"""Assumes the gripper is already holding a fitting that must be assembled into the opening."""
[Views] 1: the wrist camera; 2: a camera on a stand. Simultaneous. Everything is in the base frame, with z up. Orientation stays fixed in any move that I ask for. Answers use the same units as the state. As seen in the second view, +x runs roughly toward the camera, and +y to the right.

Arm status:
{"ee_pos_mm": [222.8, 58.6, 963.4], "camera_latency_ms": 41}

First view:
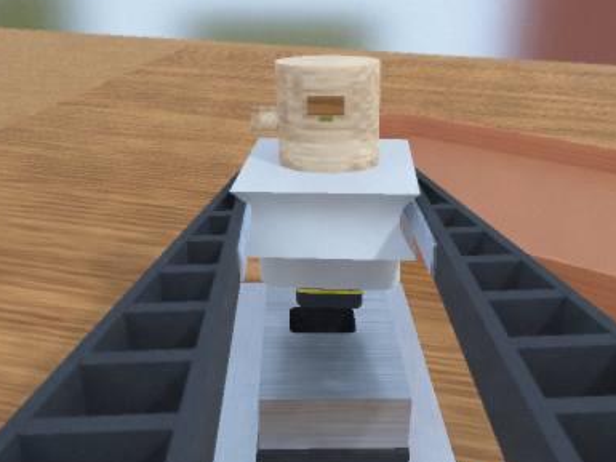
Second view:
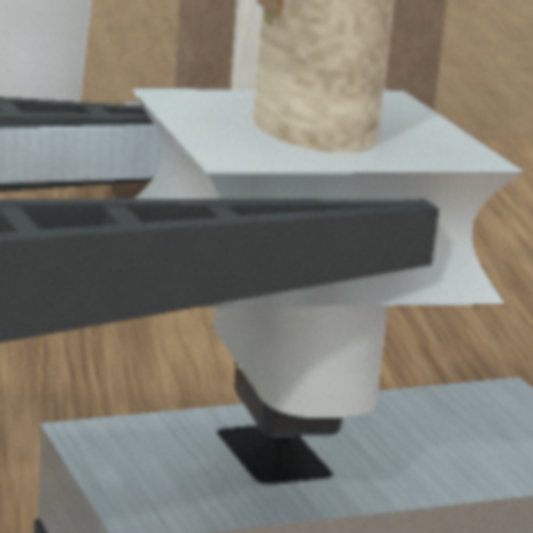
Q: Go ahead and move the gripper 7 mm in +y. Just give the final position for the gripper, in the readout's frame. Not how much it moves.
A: [222.8, 65.6, 963.4]
